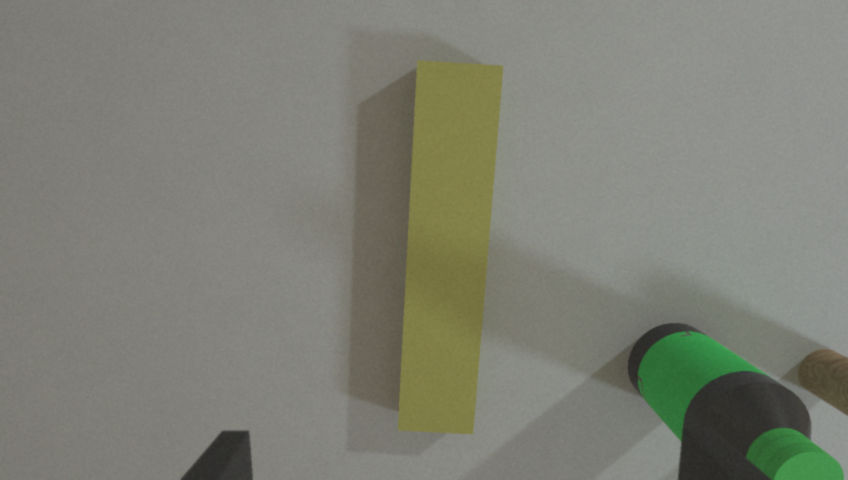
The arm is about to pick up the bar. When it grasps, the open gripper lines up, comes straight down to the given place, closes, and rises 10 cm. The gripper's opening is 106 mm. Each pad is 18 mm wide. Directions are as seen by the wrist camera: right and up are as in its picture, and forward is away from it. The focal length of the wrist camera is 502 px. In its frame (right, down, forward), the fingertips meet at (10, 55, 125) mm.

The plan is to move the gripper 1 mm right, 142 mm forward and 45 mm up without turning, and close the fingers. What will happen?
The fingers miss it, and close on air.

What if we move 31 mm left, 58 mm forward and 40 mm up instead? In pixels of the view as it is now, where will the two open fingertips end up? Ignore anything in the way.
(221, 283) and (512, 280)

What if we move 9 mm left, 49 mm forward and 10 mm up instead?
(274, 371) and (581, 369)

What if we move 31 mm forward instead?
(286, 419) and (628, 416)

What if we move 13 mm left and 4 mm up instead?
(200, 449) and (627, 445)

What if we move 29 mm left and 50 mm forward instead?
(217, 399) and (521, 397)

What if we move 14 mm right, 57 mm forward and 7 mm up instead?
(345, 374) and (638, 372)

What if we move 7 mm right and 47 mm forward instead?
(318, 403) and (630, 400)
